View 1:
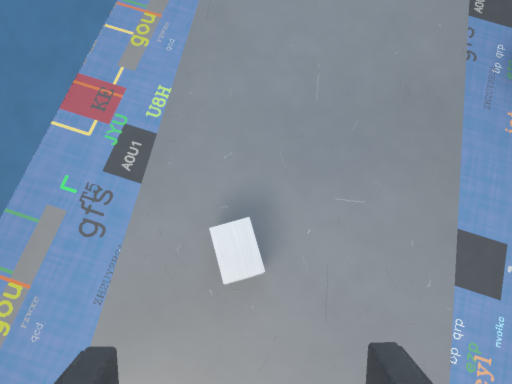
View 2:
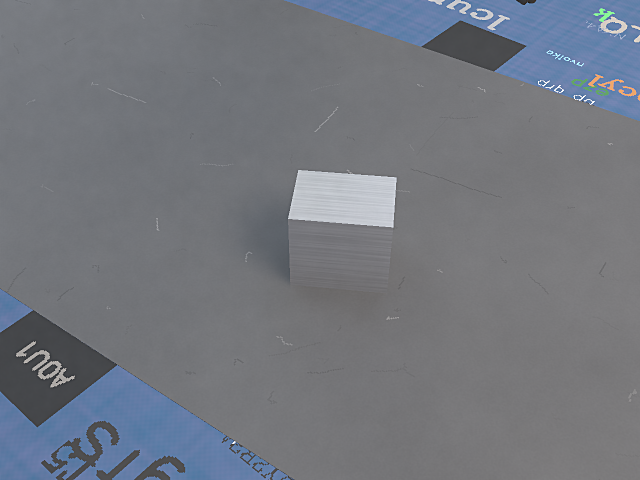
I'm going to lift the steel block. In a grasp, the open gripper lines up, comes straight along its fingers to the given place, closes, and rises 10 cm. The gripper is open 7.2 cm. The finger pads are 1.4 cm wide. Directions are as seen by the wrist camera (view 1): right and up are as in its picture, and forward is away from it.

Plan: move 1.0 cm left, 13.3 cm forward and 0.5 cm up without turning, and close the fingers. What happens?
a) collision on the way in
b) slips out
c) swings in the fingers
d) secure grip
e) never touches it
d
